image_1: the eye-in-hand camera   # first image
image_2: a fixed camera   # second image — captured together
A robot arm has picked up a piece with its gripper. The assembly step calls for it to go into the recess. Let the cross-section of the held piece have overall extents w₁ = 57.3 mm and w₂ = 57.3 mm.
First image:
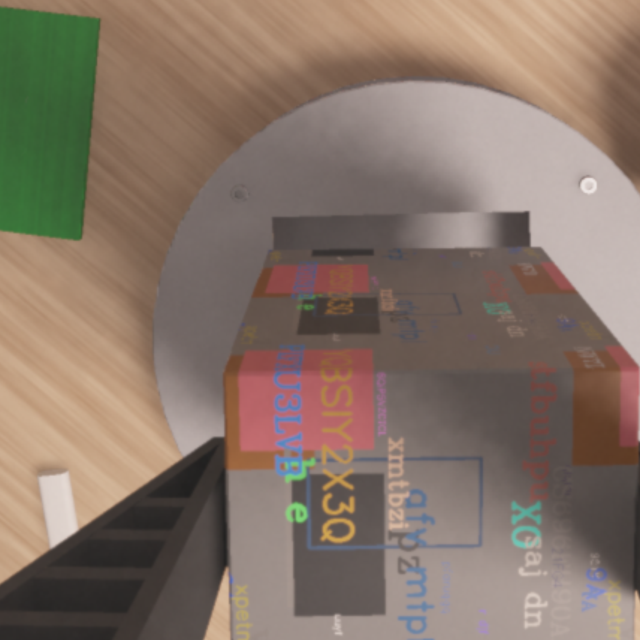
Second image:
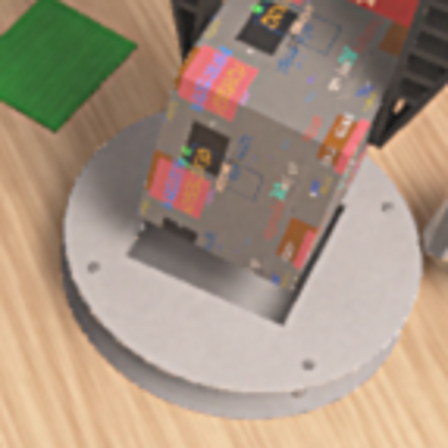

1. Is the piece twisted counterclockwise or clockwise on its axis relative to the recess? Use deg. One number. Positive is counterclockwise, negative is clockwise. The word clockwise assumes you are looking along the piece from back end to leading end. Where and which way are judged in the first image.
-1
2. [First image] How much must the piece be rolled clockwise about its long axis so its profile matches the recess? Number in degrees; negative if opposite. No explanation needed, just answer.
-1
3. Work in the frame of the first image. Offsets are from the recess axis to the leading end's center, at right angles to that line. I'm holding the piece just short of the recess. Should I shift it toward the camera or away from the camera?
I should shift it toward the camera.
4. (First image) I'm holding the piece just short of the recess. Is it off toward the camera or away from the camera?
It's off away from the camera.
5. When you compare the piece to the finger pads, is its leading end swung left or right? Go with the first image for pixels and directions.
Left
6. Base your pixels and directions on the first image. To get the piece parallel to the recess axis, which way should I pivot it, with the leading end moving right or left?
Right
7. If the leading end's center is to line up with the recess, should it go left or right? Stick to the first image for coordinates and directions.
Left
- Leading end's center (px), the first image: [405, 379]
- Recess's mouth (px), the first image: [403, 339]
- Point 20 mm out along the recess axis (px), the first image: [403, 368]
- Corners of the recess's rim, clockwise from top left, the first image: [271, 217], [530, 211], [533, 459], [282, 462]
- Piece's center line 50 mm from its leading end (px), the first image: [420, 484]
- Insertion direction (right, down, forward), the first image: [0.05, -0.12, 0.99]
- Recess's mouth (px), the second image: [237, 229]
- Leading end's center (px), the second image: [247, 195]
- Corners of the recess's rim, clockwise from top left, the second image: [194, 140], [347, 204], [283, 326], [124, 255]
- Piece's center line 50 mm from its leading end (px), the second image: [281, 104]
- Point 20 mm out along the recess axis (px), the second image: [246, 196]
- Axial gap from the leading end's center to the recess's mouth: 22.5 mm
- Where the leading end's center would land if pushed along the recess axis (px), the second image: [237, 233]
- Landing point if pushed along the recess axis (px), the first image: [406, 345]
